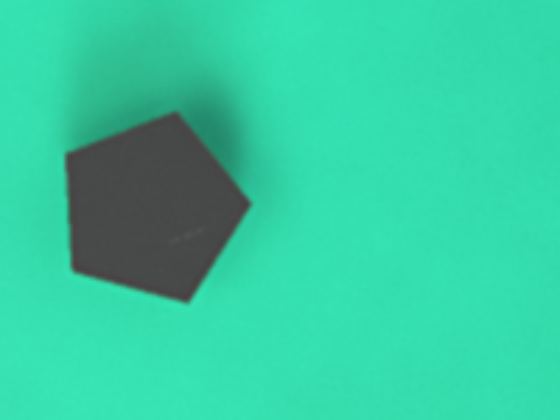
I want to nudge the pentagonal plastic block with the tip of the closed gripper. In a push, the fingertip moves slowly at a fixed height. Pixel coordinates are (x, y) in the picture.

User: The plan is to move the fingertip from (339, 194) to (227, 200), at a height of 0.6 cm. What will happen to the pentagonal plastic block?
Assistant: It slides along with almost no turn.
